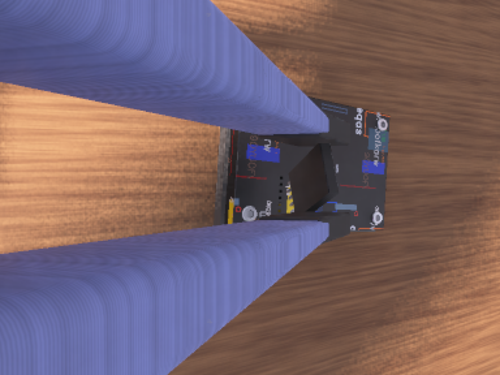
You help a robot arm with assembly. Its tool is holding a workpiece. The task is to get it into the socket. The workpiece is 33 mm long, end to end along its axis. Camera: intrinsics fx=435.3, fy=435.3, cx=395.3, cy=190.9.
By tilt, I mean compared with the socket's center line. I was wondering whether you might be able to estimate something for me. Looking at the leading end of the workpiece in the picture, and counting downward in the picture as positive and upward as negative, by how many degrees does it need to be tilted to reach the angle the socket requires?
-20°

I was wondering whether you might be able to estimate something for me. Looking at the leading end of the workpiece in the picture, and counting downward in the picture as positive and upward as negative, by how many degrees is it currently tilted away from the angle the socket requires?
+20°

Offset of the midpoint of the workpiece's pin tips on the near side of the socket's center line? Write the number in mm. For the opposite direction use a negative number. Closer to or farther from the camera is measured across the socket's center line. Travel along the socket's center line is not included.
+3.5

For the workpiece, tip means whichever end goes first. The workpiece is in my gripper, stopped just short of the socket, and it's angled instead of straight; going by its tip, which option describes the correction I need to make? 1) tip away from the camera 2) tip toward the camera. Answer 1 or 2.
2

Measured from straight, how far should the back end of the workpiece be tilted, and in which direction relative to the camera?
7°, away from the camera

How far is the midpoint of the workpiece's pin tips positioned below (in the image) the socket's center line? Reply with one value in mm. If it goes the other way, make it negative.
+2.6
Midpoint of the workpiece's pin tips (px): (289, 202)
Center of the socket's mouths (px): (280, 194)
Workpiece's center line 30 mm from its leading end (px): (325, 170)
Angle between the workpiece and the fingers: 51°
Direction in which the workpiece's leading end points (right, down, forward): [-0.55, 0.33, 0.77]
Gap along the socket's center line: 14.7 mm
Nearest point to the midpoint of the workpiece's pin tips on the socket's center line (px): (299, 194)
